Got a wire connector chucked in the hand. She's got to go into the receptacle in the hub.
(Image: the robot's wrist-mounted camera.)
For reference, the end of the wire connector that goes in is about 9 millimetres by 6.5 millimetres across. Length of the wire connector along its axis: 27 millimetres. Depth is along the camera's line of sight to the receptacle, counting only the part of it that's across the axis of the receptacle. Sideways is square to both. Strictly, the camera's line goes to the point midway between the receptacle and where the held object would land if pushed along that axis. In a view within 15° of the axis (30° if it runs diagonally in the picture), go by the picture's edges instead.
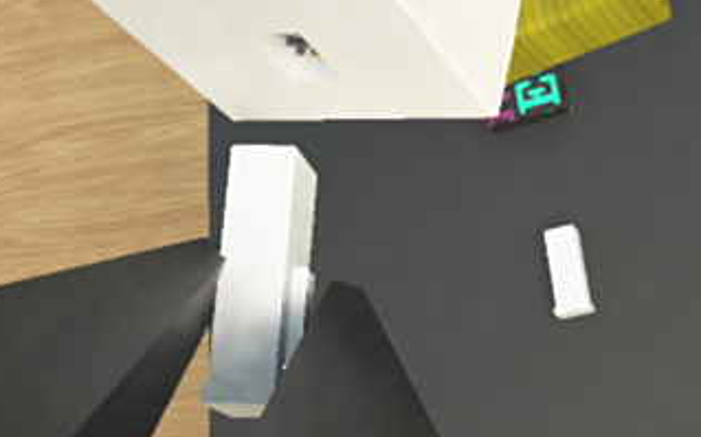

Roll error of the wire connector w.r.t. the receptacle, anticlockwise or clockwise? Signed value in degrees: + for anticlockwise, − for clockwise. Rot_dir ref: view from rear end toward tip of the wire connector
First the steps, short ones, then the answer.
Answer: Across its tip, its midline runs from (245, 158) to (306, 159)
Matched to the receptacle, that would run from (249, 161) to (303, 156)
So it's rolled about 18° clockwise
So: -18
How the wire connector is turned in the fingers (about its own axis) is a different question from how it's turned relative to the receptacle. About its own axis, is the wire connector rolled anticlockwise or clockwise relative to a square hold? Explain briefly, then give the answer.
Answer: Across its tip, its midline runs from (245, 158) to (306, 159)
Square in the fingers, that would run from (244, 156) to (307, 161)
So it's rolled about 14° anticlockwise
So: Anticlockwise
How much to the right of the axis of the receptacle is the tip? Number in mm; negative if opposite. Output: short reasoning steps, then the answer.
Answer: Tip at (276, 158), receptacle at (294, 57)
Gap along the axis ≈ 12.4 mm
Pushed straight in, it lands at (304, 57)
Its miss has a component of 10.5 px to the right
Scale that way ≈ 9.49 px/mm
Offset = 10.5 / 9.49 = 1.1 mm
So: 1.1
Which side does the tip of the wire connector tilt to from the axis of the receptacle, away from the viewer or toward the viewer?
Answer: Toward
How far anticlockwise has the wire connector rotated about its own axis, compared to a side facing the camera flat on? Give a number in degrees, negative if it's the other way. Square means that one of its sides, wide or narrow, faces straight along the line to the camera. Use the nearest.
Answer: 17
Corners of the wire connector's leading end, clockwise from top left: (232, 144), (296, 144), (316, 172), (257, 172)
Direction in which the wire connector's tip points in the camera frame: [0.01, -0.96, 0.28]
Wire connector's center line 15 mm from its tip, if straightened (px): (238, 291)
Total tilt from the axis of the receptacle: 10°
